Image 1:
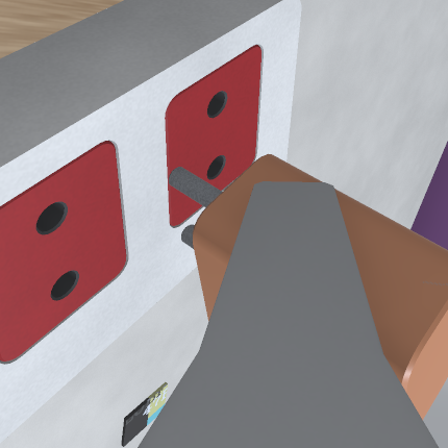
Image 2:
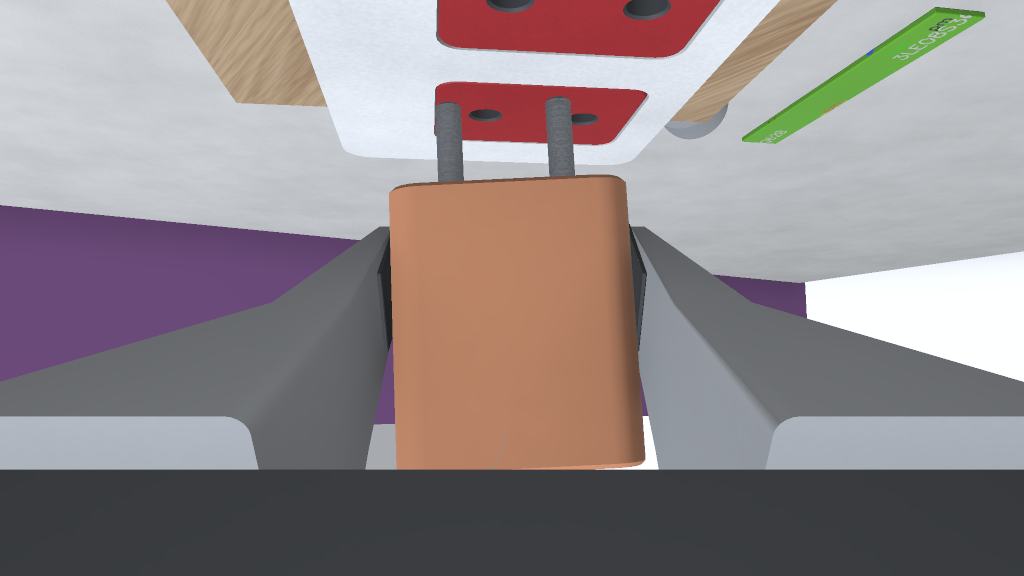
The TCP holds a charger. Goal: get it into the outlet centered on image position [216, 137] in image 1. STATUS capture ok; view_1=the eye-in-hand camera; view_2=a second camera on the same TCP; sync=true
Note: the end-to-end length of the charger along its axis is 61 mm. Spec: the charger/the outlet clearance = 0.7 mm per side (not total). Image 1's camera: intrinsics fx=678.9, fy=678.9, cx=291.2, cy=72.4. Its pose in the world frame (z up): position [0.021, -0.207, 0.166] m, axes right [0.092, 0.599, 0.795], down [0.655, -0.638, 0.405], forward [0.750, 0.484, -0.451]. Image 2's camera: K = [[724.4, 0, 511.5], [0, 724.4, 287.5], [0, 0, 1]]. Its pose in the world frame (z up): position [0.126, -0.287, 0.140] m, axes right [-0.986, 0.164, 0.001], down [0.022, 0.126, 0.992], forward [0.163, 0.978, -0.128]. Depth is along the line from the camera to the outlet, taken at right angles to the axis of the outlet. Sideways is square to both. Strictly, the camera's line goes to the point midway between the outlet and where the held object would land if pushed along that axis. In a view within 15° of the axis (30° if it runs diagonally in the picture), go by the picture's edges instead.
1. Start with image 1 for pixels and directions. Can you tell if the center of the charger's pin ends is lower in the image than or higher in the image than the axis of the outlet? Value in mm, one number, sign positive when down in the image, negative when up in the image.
+16.6

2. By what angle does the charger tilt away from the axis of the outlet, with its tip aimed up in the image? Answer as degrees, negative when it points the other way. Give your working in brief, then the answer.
Tip at [180, 204]
50 mm back along its center line: [379, 332]
If it were straight, that would be at [378, 339]
The difference has a component of 6.9 px up in the image
At about 5.68 px/mm, that's 6.9 / 5.68 = 1.2 mm
Its tail end leans asin(1.2 / 50) = 1° that way, so its tip points down in the image
So: -1

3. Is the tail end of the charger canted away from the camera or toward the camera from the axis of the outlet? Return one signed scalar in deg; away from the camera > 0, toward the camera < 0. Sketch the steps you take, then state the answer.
If it were straight, the charger would be seen about 61° from end-on
It's seen about 58° from end-on
Its tail end leans 61 - 58 = 3° toward the camera, so its tip points away from the camera
So: -3

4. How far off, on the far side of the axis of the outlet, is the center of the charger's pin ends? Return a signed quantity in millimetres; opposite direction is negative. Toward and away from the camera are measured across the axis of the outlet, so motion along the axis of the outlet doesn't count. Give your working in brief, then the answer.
Image 1: tip at [180, 204], outlet at [216, 137]
Image 2: tip at [502, 102], outlet at [534, 117]
Let g be the gap along the axis, d the offset away from image 1's camera, and s the offset downward in image 1
s ≈ 16.6 mm
In image 1 it looks 0.9 mm out along the axis: 0.87 g + 0.49 d - 0.03 s = 0.9
In image 2 it looks -5.4 mm across the axis (right is positive): -0.88 d - 0.47 s = -5.4
Solving: g = 3.1 mm, d = -2.7 mm
So: -2.7

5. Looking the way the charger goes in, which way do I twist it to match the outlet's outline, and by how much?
Clockwise, 7°

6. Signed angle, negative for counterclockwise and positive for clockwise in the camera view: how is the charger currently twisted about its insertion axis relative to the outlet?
-7°

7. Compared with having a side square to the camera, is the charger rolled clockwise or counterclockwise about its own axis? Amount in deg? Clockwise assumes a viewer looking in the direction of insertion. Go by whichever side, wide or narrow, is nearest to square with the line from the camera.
Clockwise, 27°

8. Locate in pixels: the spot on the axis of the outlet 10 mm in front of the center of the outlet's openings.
[250, 157]

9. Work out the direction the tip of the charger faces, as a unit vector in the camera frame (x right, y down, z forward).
[-0.79, -0.37, 0.48]

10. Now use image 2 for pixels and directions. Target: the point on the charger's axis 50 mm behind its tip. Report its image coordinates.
[517, 394]

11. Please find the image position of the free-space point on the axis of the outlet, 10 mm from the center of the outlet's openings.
[534, 167]

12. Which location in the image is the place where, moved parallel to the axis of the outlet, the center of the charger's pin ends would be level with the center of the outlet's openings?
[502, 84]

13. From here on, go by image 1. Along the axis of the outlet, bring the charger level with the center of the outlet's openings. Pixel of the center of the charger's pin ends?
[170, 197]
